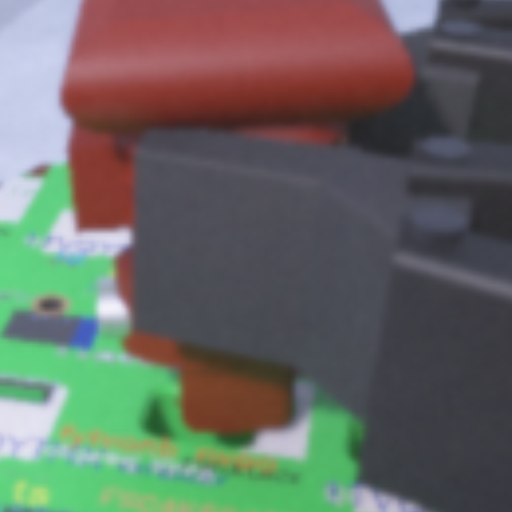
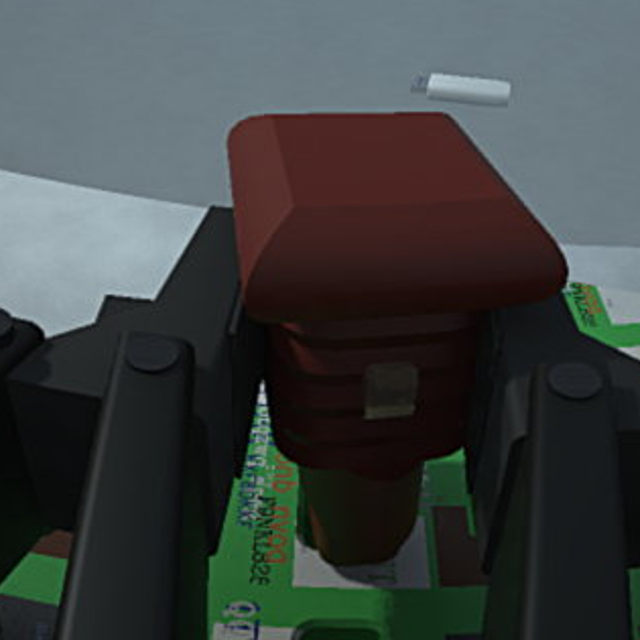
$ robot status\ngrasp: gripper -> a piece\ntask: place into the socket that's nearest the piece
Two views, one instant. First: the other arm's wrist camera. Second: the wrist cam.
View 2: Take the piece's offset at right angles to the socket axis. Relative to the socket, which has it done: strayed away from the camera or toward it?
toward

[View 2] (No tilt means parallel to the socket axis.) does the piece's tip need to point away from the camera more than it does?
yes

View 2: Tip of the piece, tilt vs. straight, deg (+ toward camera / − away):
5°

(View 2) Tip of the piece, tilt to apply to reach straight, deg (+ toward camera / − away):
-5°

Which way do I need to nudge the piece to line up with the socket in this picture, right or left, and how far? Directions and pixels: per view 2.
Left, 1 mm

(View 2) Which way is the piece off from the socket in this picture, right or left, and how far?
Right, 1 mm

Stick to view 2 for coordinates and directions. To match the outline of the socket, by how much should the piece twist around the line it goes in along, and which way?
Clockwise, 10°.

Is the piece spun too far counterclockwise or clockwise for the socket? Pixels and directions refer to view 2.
Counterclockwise

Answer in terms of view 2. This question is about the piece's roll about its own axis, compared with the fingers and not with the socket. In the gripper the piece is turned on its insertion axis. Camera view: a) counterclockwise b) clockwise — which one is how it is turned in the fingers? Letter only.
a

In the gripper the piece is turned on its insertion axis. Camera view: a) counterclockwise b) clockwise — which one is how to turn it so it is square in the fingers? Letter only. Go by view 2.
b
